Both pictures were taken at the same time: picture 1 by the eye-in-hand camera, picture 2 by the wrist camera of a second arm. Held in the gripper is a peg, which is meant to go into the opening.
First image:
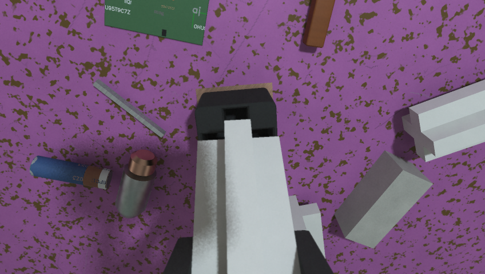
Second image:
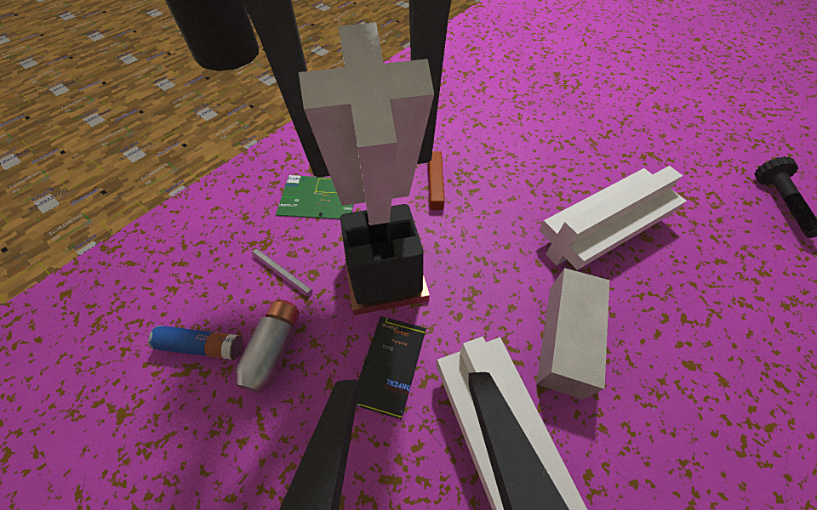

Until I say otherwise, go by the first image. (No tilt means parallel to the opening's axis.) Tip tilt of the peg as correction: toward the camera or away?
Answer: As correction, the tip should be tilted 32.3° away from the camera.
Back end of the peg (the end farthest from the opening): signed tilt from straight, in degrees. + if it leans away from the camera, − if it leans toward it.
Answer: 32.3°
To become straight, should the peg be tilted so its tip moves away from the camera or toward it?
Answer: It should be tilted so its tip moves away from the camera.
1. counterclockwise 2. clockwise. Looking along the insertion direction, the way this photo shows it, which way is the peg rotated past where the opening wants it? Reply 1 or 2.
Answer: 2
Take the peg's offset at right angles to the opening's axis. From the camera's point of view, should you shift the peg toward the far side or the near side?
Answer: The far side
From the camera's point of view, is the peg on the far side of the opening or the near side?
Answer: The near side
